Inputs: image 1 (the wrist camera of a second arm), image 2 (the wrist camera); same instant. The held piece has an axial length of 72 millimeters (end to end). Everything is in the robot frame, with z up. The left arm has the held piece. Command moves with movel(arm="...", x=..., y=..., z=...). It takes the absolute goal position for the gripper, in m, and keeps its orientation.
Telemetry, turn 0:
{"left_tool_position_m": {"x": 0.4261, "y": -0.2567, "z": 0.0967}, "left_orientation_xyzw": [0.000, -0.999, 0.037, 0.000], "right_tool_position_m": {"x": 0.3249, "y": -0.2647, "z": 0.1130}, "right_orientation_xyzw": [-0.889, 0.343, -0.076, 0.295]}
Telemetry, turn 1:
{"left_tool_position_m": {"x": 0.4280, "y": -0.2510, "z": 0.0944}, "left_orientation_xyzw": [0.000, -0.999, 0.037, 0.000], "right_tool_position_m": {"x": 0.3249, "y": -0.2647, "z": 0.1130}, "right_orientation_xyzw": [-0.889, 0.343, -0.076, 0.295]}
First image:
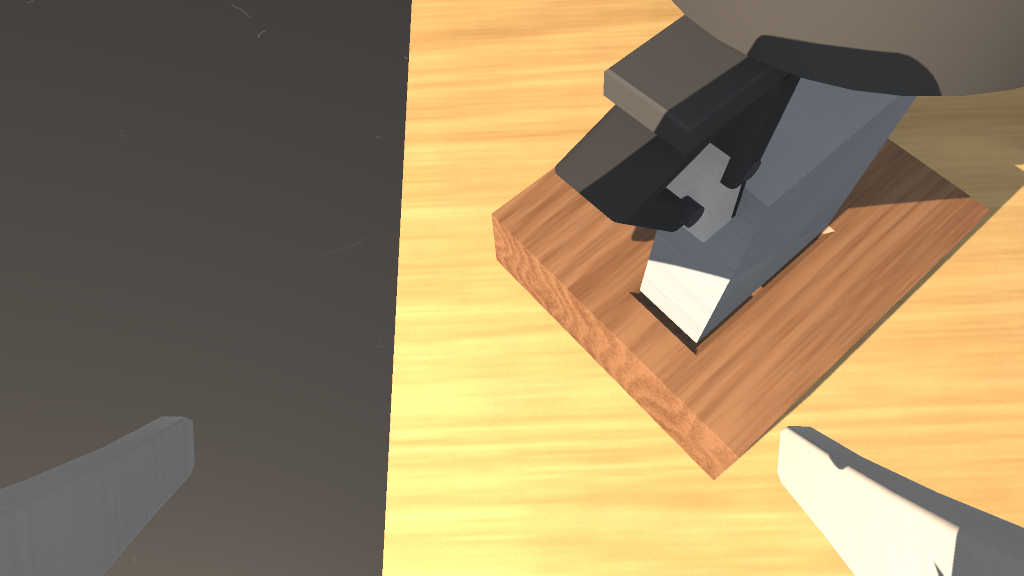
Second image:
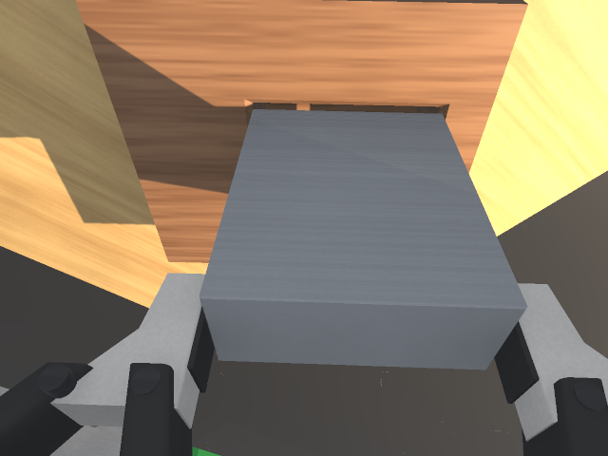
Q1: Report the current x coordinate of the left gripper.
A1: 0.4280
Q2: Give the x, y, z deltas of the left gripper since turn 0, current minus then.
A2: {"x": 0.0019, "y": 0.0057, "z": -0.0023}
